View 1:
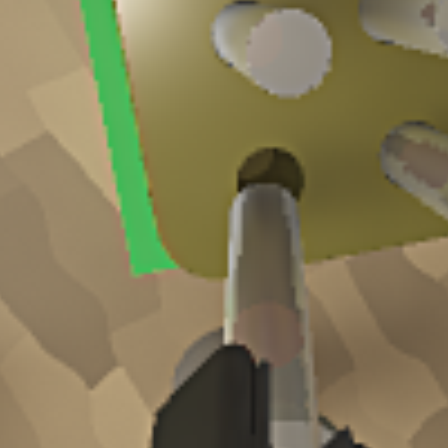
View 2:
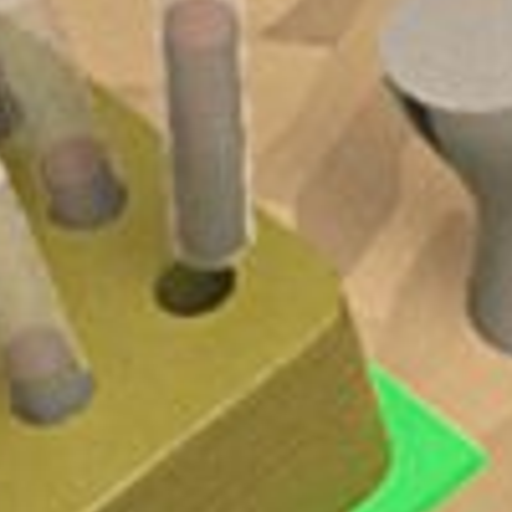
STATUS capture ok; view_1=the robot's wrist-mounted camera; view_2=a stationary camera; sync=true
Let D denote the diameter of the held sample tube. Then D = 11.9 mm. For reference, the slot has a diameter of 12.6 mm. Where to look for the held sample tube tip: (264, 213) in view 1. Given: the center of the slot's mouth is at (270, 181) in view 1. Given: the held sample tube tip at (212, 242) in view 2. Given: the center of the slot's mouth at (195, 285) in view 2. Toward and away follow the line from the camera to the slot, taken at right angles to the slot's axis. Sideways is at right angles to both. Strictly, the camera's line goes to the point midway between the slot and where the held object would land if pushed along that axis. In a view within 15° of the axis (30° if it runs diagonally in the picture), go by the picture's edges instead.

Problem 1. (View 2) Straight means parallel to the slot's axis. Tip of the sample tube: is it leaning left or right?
Left.

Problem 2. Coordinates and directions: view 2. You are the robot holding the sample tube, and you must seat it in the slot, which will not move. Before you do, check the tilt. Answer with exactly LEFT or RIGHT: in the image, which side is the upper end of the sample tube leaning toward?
RIGHT
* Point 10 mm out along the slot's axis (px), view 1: (278, 190)
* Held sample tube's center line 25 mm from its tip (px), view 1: (265, 265)
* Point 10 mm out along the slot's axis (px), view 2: (180, 245)
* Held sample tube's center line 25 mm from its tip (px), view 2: (206, 139)
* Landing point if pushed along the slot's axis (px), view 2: (226, 280)
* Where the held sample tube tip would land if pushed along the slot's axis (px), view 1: (258, 203)
